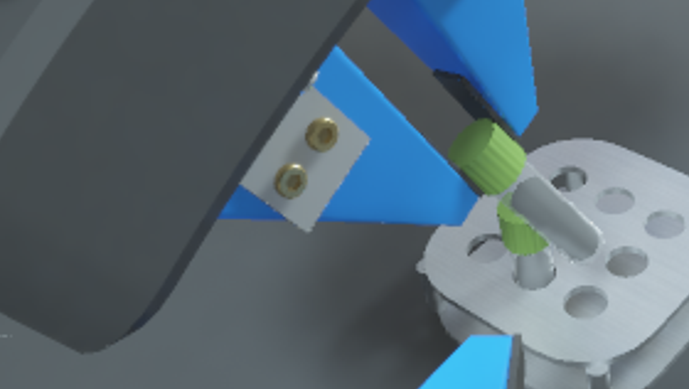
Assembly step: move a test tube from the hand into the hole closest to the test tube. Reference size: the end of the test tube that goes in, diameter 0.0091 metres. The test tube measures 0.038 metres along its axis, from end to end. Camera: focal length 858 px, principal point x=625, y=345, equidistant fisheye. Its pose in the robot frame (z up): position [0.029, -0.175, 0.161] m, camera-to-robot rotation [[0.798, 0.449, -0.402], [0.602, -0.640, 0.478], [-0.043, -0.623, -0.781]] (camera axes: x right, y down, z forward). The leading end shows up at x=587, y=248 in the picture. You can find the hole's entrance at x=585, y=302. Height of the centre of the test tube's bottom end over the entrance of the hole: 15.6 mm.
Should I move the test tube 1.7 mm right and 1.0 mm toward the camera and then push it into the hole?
Not yet. That move goes the wrong way. Tilt the test tube's upper end 31 deg right and 3 deg away from the camera, pivoting on its leading end. Shift the test tube 1.7 mm left and 1.0 mm toward the camera. Then slide it straight in.

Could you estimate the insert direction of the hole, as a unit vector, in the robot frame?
[0.00, 0.00, -1.00]

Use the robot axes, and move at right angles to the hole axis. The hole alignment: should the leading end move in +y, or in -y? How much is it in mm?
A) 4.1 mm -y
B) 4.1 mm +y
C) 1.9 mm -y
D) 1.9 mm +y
C

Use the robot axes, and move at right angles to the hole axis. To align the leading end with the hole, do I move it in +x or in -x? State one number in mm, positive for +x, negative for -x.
-0.6

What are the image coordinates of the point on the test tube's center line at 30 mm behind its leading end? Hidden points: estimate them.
x=496, y=166

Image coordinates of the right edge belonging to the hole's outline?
x=608, y=299

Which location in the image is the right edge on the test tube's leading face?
x=603, y=239

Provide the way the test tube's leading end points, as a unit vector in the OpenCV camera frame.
[0.54, 0.44, 0.72]

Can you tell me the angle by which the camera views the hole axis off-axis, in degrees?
42 deg

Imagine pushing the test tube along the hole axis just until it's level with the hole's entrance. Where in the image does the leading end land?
x=592, y=297
